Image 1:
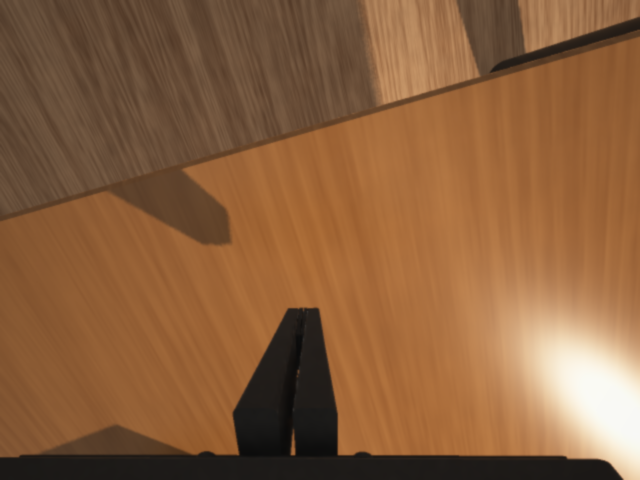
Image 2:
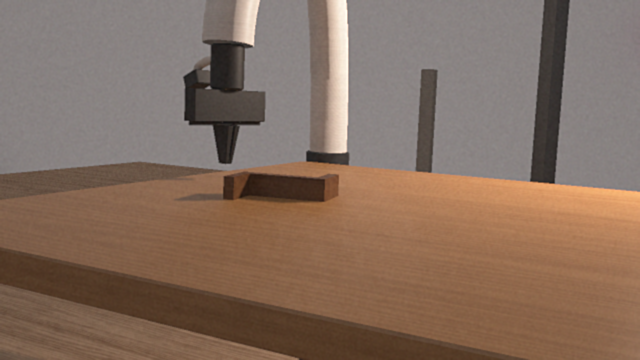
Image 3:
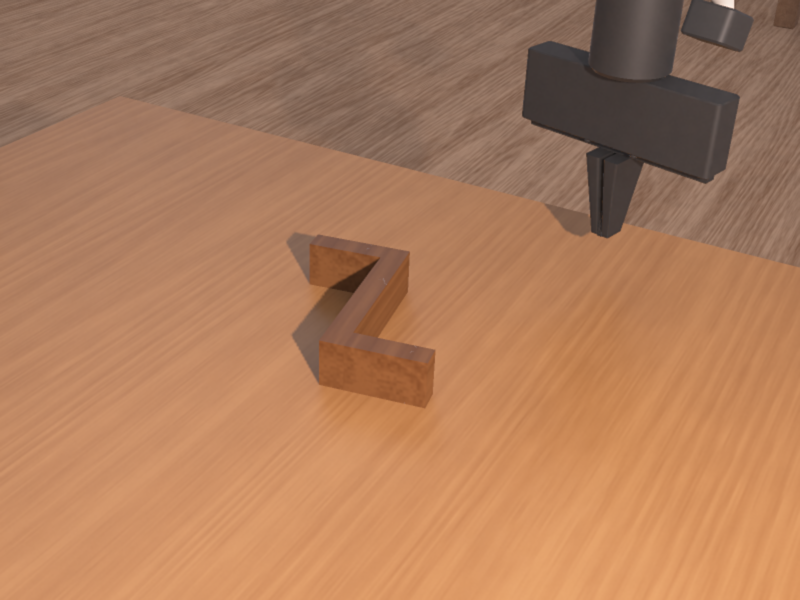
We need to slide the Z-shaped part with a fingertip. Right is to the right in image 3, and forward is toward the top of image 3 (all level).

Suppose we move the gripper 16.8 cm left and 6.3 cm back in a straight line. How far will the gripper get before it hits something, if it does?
About 12.8 cm
